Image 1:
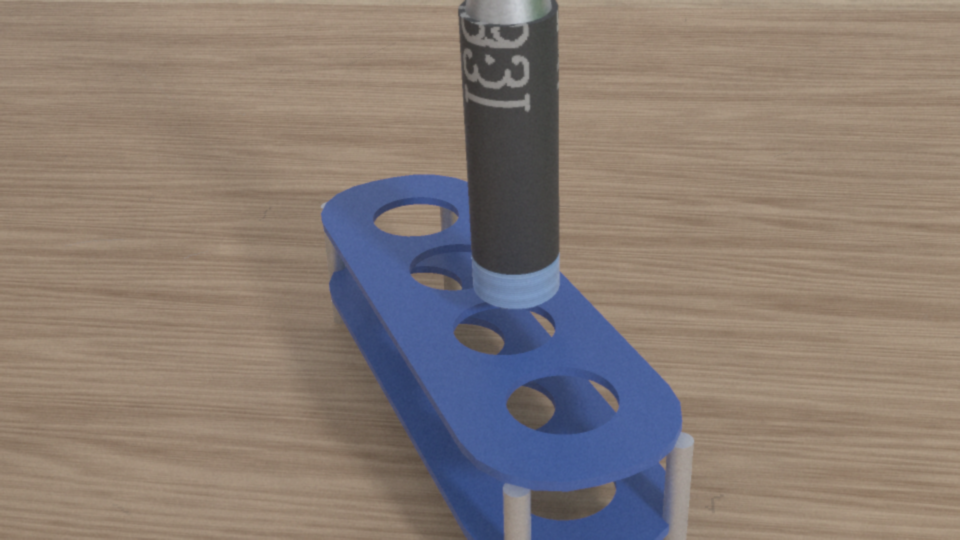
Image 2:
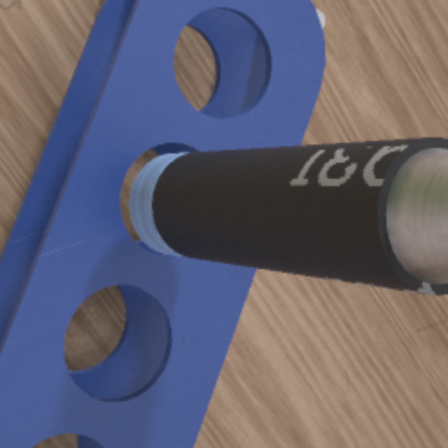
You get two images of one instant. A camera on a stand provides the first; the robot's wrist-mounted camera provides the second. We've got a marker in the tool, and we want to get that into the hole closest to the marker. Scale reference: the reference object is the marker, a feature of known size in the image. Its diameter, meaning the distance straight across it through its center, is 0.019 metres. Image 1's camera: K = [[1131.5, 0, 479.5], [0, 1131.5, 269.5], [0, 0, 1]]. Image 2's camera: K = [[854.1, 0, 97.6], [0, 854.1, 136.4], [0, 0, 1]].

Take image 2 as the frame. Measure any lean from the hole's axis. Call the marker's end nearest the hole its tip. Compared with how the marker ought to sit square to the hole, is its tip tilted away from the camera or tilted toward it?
Toward it
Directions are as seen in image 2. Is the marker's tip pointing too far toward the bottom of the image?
Yes
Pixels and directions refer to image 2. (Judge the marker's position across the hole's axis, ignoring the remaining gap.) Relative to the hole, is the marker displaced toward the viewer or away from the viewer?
Toward the viewer
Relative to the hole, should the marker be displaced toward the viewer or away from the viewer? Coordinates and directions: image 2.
Away from the viewer
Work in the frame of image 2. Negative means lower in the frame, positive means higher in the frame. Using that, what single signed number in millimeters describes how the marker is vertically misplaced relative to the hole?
-1 mm
